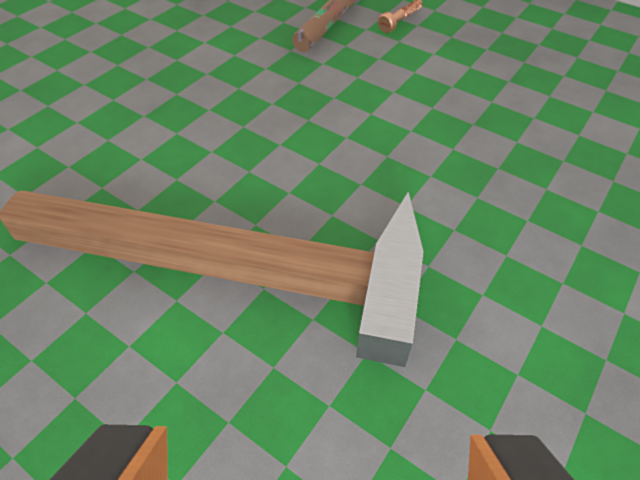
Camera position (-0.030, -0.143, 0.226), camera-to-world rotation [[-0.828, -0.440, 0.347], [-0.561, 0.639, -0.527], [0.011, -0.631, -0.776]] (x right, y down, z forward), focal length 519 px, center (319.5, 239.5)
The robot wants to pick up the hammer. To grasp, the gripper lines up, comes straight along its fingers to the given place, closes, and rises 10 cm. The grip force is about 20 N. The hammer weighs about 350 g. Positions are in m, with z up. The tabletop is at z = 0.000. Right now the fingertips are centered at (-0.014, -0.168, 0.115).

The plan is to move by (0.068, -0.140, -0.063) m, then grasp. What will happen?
The fingers miss it, and close on air.
